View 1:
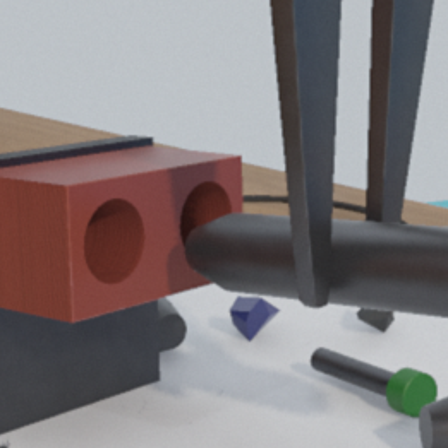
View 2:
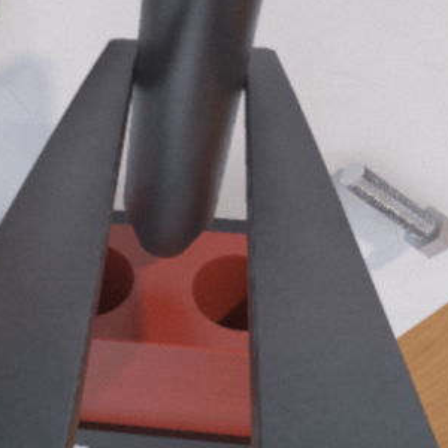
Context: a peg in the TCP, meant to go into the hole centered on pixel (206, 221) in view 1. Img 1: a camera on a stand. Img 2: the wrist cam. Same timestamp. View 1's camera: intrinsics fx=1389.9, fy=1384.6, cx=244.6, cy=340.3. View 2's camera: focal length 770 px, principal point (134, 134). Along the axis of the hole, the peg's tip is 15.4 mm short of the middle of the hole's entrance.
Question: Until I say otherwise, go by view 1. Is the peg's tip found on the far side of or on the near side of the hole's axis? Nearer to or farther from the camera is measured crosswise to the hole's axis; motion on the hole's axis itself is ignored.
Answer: Near side
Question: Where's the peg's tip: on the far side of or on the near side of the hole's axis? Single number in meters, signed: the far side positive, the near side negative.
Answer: -0.019
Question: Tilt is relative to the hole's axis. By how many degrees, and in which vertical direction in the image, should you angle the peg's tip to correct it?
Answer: 2° up
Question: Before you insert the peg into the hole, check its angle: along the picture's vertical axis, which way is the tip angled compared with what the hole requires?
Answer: Down
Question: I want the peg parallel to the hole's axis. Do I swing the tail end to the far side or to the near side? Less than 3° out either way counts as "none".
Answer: Far side
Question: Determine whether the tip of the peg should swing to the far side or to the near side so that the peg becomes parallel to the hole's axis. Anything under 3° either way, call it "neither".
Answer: Near side
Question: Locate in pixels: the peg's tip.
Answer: (201, 249)
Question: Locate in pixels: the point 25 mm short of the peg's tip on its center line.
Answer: (261, 255)
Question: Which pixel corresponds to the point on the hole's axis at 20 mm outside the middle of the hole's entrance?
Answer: (255, 227)
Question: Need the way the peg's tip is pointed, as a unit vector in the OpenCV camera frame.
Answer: [-0.73, -0.11, 0.67]
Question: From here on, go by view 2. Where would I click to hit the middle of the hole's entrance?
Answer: (87, 278)
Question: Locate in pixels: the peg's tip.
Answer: (164, 236)
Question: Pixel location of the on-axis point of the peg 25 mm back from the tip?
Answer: (173, 174)
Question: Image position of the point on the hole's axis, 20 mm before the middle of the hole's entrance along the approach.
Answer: (85, 230)
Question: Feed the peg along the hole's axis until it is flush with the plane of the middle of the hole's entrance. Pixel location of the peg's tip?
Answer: (162, 273)
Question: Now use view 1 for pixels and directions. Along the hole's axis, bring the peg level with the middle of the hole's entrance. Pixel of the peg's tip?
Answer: (163, 243)
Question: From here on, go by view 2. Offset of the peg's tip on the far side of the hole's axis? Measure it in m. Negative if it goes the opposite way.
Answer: 0.002
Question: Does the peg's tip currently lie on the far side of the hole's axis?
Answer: Yes
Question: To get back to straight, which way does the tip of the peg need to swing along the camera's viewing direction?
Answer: Toward the camera
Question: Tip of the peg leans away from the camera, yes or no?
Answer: Yes
